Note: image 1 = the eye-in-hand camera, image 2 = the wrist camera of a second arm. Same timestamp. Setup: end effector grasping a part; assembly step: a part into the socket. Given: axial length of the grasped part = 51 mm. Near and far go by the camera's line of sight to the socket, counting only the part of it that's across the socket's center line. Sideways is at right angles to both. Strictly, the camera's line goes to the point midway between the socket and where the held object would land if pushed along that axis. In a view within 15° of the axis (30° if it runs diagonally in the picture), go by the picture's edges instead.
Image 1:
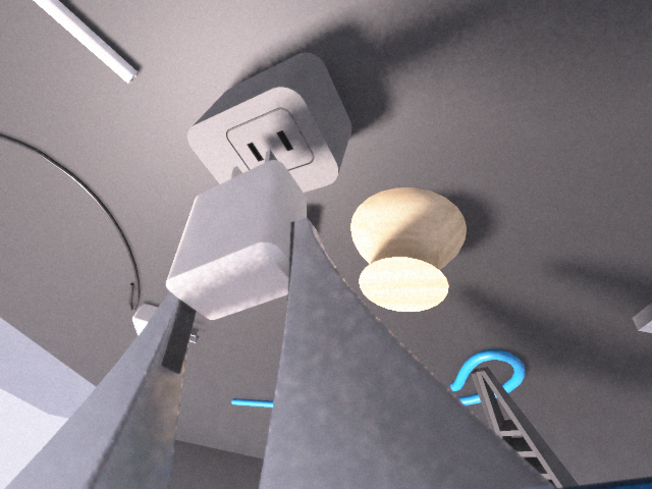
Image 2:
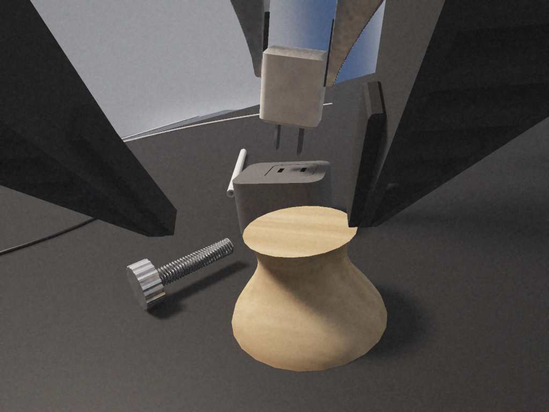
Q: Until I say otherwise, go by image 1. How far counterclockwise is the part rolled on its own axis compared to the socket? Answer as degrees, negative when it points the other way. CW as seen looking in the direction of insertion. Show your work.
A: Across its tip, its midline runs from [239, 174] to [275, 156]
Matched to the socket, that would run from [239, 174] to [275, 156]
So it's rolled about 0°
Answer: 0
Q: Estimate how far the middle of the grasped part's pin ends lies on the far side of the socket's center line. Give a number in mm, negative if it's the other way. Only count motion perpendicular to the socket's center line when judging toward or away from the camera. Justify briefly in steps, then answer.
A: Image 1: tip at [257, 165], socket at [269, 146]
Image 2: tip at [287, 151], socket at [292, 170]
Let g be the gap along the axis, d the offset away from image 1's camera, and s the offset to the right in image 1
s ≈ -0.4 mm
In image 1 it looks 7.3 mm out along the axis: 0.6 g + 0.8 d = 7.3
In image 2 it looks 10.0 mm out along the axis: 0.96 g - 0.08 d - 0.28 s = 10.0
Solving: g = 10.4 mm, d = 1.3 mm
Answer: 1.3
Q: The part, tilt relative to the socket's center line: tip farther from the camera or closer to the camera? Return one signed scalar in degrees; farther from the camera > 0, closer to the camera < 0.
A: 8
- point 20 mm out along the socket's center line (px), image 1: [249, 180]
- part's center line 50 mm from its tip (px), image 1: [236, 288]
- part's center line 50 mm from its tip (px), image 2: [297, 51]
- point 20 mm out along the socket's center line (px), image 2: [288, 133]
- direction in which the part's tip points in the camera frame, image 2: [-0.07, 0.85, 0.51]
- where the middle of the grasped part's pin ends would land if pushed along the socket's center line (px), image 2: [289, 170]
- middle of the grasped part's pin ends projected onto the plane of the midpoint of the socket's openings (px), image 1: [267, 148]
